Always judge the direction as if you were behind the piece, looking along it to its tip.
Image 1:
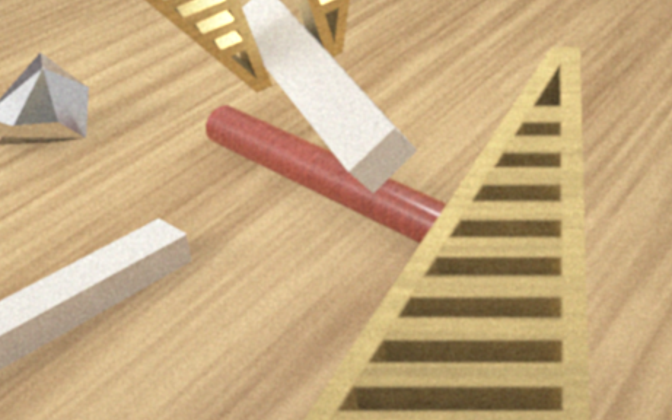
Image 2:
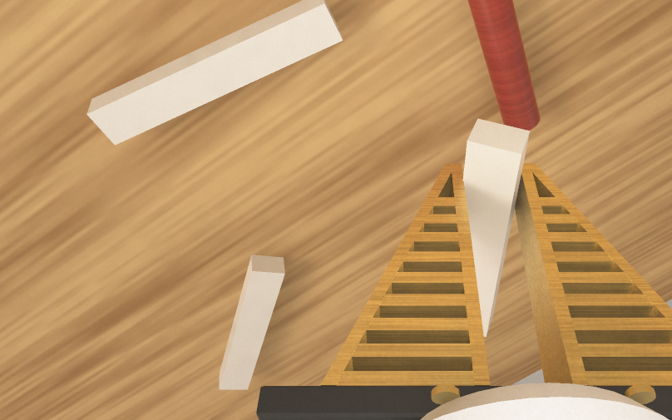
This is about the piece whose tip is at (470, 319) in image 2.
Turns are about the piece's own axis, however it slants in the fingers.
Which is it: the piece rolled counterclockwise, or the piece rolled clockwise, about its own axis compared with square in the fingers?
Clockwise

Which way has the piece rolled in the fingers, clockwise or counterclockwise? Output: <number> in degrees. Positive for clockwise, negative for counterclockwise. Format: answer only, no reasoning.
22

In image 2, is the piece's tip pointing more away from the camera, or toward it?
Away
